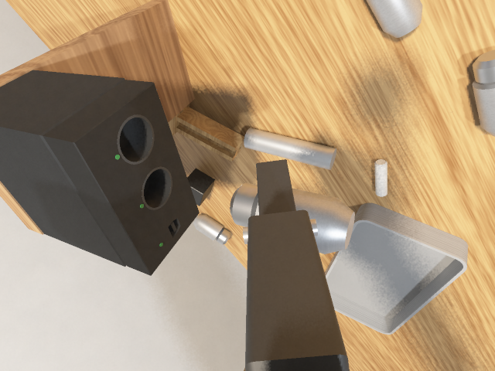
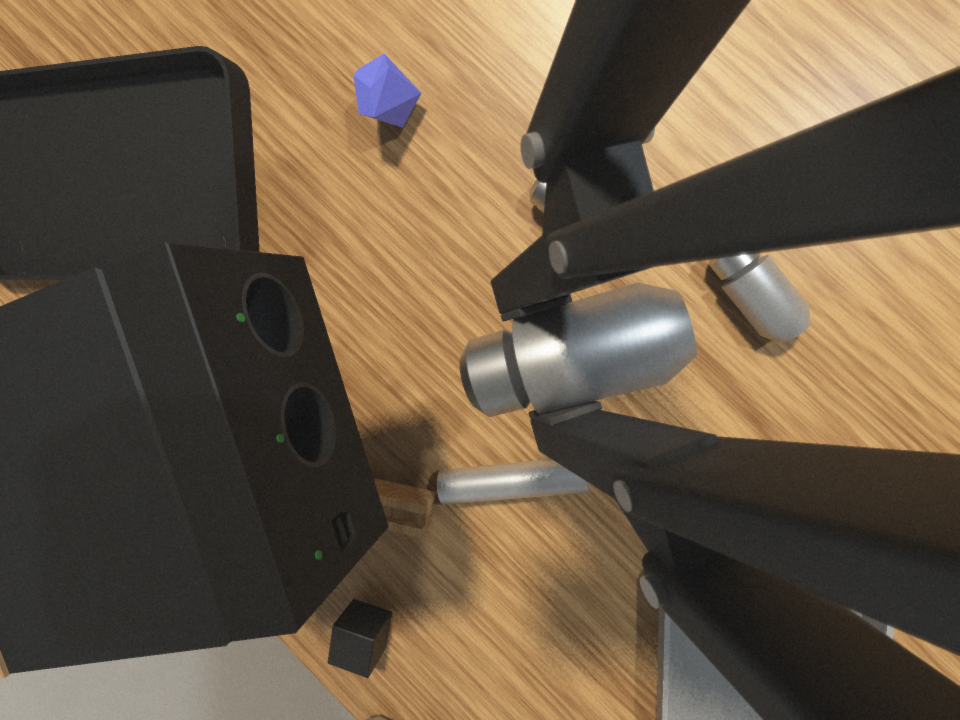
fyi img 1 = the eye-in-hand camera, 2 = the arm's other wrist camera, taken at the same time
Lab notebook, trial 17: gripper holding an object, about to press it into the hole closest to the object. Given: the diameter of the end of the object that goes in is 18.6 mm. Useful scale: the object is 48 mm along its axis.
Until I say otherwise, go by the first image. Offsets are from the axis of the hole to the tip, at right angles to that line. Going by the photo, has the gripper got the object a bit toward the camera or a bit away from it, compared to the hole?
A bit away from the camera, 2 mm.

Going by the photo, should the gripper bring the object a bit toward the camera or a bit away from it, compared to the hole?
A bit toward the camera, 2 mm.

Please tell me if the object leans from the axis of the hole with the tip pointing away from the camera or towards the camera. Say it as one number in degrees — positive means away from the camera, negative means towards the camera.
0
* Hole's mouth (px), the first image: (158, 188)
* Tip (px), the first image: (237, 202)
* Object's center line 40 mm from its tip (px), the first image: (328, 225)
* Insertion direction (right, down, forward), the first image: [-0.88, -0.20, 0.42]
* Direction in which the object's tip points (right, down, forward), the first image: [-0.88, -0.20, 0.42]
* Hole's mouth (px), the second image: (310, 424)
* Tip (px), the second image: (470, 380)
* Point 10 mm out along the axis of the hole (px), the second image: (345, 415)
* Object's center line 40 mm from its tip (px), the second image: (645, 334)
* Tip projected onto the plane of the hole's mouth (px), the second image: (318, 420)
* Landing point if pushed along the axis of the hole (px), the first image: (162, 183)
